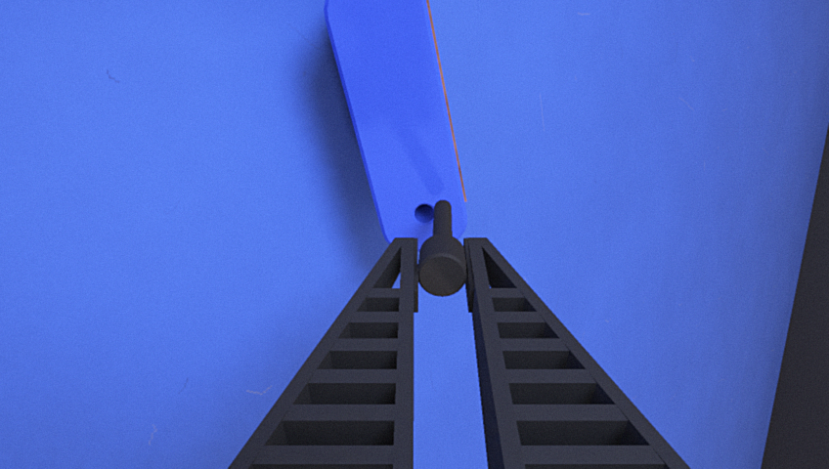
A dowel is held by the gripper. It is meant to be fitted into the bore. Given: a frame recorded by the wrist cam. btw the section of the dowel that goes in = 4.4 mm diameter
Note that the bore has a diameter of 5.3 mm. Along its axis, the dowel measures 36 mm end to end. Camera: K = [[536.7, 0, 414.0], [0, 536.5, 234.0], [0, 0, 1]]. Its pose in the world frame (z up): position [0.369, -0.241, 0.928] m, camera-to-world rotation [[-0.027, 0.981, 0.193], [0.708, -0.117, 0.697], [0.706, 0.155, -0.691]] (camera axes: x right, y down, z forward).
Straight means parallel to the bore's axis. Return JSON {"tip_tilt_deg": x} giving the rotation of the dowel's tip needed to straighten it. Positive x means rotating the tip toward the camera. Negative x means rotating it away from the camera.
{"tip_tilt_deg": 2}
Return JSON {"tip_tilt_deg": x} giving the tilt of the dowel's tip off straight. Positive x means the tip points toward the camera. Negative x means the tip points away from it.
{"tip_tilt_deg": -2}
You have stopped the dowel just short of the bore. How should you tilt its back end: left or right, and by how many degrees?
Right, 4°
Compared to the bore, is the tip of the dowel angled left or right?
Right.
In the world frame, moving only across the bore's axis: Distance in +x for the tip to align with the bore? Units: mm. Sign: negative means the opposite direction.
4
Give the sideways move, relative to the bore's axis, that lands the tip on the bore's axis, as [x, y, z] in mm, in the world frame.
[3.7, -2.4, -3.6]
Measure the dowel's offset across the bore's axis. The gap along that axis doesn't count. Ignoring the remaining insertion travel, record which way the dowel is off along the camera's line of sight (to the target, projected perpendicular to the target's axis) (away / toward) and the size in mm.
Toward, 3 mm
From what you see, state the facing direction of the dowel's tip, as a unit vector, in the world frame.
[-0.22, 0.72, -0.66]
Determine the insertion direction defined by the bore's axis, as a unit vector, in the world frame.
[-0.24, 0.67, -0.70]
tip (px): [442, 207]
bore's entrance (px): [424, 214]
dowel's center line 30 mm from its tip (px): [442, 262]
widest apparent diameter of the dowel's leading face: 18 px
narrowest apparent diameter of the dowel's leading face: 16 px
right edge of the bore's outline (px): [434, 213]
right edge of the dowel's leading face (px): [451, 207]
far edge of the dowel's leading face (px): [443, 216]
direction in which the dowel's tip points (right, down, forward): [0.05, -0.40, 0.92]
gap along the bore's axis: 5 mm
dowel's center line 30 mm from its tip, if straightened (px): [452, 265]
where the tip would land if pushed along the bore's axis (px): [441, 200]
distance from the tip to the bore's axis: 6 mm
